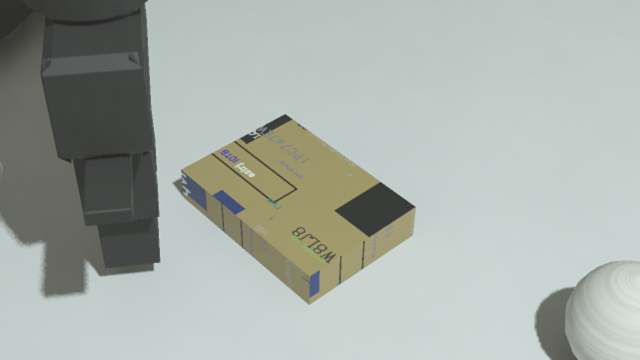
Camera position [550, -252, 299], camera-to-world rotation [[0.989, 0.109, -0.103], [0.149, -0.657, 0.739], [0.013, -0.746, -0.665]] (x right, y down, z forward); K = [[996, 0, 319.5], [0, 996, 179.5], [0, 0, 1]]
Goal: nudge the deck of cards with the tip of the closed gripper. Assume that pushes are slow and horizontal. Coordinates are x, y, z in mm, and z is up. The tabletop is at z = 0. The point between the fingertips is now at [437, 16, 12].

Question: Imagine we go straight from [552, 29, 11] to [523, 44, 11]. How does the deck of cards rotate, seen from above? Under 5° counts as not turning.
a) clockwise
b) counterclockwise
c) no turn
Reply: c
